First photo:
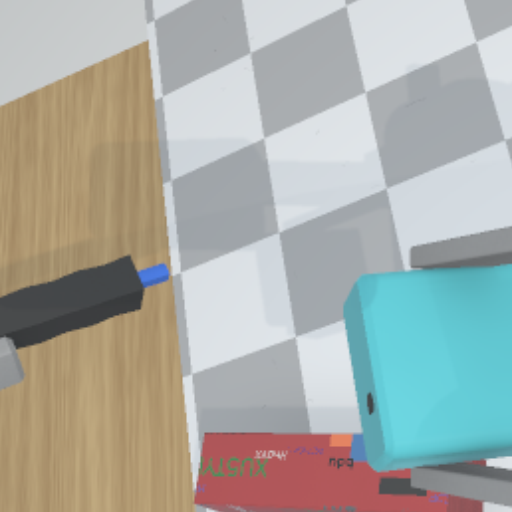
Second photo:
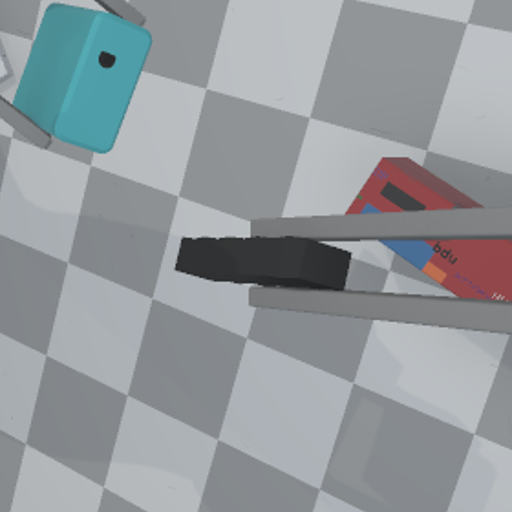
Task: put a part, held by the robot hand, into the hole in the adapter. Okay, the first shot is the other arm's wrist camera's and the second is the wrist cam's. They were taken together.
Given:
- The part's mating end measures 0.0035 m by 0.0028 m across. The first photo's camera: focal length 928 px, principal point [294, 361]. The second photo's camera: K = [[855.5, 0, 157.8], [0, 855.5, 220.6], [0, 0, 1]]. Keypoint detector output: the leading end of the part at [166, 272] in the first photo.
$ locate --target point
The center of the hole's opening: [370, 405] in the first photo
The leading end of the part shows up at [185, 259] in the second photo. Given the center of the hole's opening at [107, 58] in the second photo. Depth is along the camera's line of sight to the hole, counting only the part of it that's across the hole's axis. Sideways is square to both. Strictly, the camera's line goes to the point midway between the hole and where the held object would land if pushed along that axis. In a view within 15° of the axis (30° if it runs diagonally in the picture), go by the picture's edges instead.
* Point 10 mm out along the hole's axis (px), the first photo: [307, 412]
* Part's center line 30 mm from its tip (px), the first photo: [1, 326]
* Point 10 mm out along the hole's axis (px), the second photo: [125, 64]
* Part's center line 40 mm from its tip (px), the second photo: [296, 263]
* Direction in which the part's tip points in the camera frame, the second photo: [-0.43, 0.02, 0.90]
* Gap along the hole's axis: 28.0 mm
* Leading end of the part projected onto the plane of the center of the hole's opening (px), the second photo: [131, 220]
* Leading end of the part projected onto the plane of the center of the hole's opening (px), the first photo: [319, 260]

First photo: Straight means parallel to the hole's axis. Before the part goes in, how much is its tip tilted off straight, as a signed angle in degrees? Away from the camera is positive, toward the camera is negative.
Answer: +11°

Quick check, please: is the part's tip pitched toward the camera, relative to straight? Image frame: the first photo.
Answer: No

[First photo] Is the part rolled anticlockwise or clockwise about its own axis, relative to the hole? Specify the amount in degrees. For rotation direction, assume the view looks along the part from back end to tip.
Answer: Hard to tell from this view: probably between 16 degrees clockwise and 13 degrees anticlockwise. I'd look again from closer, or from another side.

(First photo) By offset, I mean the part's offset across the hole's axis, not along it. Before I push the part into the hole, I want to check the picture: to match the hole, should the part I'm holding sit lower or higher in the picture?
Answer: lower

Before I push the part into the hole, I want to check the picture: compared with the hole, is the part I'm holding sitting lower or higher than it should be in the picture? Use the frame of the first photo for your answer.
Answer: higher

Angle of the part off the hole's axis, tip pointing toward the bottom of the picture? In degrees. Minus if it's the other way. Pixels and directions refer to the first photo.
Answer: -14

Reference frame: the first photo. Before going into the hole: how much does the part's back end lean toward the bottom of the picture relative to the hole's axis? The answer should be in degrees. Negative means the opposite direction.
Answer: 14

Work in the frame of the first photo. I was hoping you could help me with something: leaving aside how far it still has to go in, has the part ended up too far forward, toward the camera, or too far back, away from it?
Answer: back

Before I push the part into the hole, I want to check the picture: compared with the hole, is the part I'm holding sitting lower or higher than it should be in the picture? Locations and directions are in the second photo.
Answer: lower

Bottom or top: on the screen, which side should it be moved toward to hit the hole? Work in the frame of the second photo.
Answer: top
